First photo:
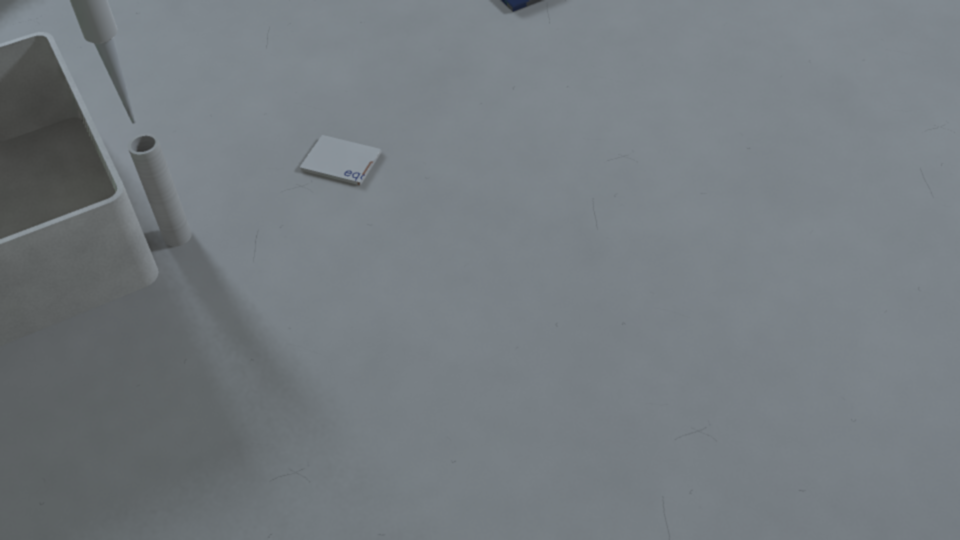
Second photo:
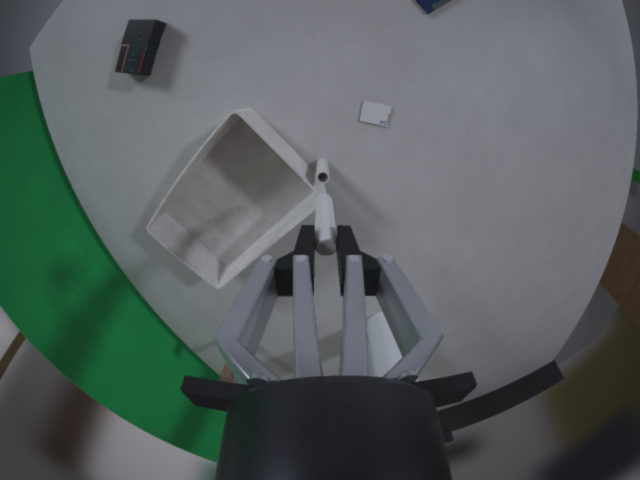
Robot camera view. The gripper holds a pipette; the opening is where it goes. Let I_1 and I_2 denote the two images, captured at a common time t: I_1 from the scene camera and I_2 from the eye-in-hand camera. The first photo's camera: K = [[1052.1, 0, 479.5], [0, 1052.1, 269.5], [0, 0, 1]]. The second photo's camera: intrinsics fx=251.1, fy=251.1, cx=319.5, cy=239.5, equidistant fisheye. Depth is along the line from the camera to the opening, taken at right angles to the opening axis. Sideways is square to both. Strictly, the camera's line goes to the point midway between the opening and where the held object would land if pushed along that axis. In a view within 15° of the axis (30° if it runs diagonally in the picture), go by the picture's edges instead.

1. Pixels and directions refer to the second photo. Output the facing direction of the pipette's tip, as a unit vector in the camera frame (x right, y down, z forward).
[-0.01, -0.53, 0.85]
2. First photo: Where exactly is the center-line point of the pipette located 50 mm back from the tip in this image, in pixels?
[95, 19]
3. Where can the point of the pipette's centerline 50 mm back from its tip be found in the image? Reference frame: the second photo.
[324, 204]
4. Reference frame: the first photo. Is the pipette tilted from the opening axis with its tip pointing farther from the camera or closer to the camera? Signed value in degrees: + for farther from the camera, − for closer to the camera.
0
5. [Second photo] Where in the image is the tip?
[322, 182]
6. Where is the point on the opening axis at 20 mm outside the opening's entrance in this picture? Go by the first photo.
[129, 106]
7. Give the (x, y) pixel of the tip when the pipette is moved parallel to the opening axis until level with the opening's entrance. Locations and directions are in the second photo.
[322, 178]
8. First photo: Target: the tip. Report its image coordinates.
[133, 122]
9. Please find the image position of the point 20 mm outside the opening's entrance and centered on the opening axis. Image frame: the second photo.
[323, 184]
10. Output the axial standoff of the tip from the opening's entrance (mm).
12.4 mm
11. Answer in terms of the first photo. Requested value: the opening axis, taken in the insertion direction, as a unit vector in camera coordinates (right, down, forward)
[0.04, 0.65, 0.76]
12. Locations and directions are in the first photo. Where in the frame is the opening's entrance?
[143, 143]
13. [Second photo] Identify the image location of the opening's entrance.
[322, 177]
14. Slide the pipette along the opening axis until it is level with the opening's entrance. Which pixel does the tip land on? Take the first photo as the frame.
[142, 145]
